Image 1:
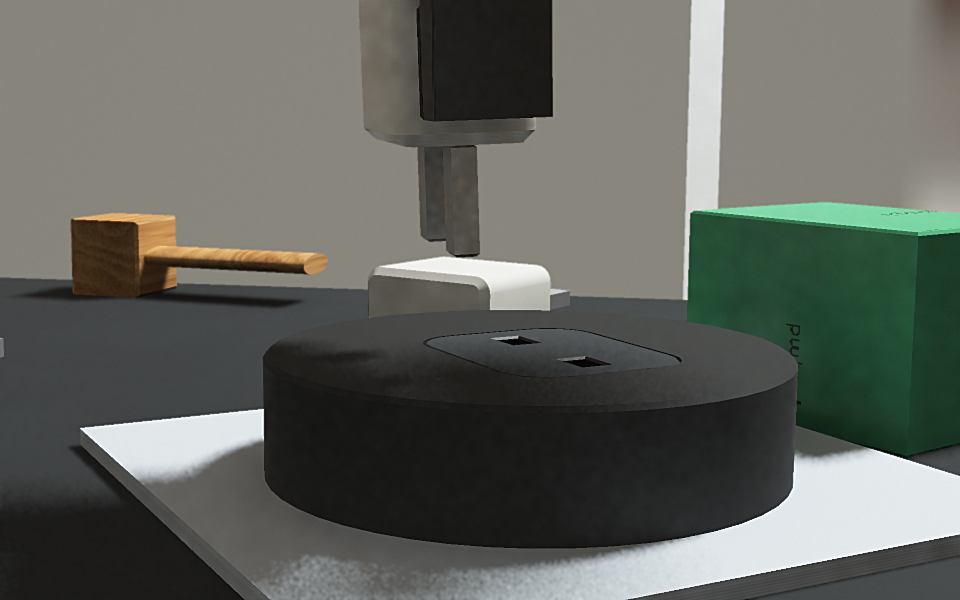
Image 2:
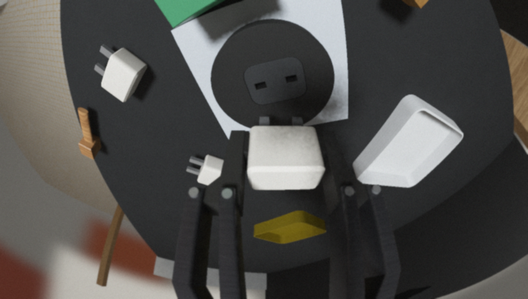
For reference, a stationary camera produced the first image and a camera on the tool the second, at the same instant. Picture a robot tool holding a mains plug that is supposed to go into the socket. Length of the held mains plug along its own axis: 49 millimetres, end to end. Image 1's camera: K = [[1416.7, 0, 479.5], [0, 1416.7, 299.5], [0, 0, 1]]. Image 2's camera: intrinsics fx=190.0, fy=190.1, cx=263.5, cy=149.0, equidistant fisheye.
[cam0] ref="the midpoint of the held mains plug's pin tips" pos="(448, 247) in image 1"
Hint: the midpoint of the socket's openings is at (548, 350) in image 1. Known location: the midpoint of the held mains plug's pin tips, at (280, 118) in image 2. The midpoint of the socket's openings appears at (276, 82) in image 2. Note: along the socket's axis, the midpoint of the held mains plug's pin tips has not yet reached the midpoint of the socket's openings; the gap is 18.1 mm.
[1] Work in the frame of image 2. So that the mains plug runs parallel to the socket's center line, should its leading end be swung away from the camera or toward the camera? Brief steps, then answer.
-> Leading end at (280, 118)
30 mm back along its center line: (283, 153)
If it were straight, that would be at (283, 151)
The difference has a component of 1.4 px away from the camera
At about 1.16 px/mm, that's 1.4 / 1.16 = 1.2 mm
Its tail end leans asin(1.2 / 30) = 2° that way, so its leading end points toward the camera
Answer: Away
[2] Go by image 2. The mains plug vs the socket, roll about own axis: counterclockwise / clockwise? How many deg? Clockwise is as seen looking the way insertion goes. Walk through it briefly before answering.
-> Across its leading end, its midline runs from (259, 118) to (301, 118)
Matched to the socket, that would run from (260, 122) to (301, 114)
So it's rolled about 16° clockwise
Answer: Clockwise, 16°
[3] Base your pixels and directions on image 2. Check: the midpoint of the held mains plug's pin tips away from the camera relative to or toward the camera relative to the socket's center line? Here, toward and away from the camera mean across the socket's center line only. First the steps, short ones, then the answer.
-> Image 2: leading end at (280, 118), socket at (276, 82)
Image 1: leading end at (448, 247), socket at (548, 350)
Let g be the gap along the axis, d the offset away from image 2's camera, and s the offset to the right in image 2
s ≈ 0.7 mm
In image 2 it looks 24.4 mm out along the axis: 0.46 g + 0.89 d = 24.4
In image 1 it looks 16.5 mm out along the axis: 0.98 g - 0.07 d - 0.17 s = 16.5
Solving: g = 18.2 mm, d = 18.0 mm
Answer: Away
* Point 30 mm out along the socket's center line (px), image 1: (551, 172)
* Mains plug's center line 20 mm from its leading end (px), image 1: (444, 122)
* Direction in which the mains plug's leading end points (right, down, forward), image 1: [0.03, 0.99, 0.16]
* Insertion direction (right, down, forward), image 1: [-0.01, 0.99, 0.15]
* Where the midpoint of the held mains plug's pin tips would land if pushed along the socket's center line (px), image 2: (279, 103)
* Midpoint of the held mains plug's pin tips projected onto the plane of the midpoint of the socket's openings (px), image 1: (448, 357)
